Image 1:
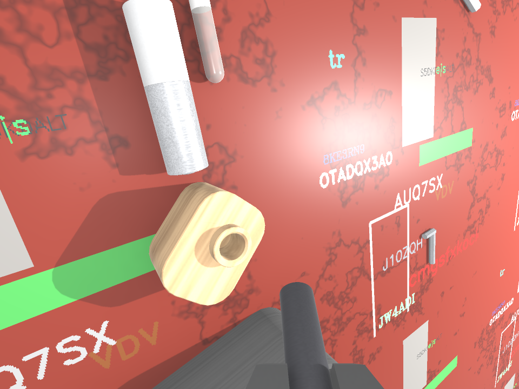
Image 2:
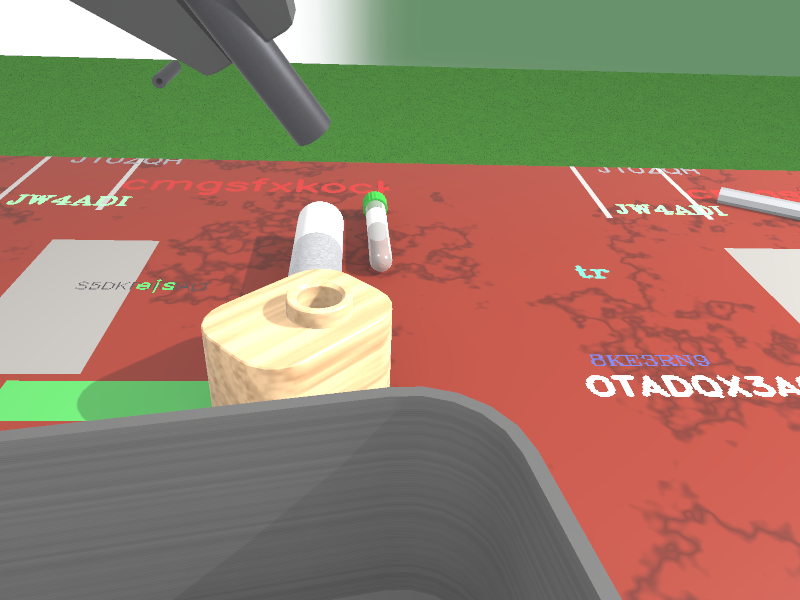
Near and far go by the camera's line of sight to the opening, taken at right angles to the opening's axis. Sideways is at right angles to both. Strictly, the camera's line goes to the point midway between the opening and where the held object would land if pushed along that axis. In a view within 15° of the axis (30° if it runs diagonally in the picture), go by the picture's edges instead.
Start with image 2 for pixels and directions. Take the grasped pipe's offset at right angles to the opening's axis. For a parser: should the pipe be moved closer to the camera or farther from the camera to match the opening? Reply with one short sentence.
It should be moved closer to the camera.
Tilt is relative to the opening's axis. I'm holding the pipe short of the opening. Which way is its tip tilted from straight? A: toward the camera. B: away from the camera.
B
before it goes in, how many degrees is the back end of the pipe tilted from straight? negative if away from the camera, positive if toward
+11°
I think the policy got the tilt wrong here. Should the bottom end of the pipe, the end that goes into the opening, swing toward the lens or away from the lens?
toward
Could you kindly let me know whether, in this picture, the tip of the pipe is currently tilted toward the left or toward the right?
The tip is tilted toward the right.
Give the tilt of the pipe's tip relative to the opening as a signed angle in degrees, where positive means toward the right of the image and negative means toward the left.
+33°
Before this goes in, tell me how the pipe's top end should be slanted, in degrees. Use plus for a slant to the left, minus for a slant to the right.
-33°
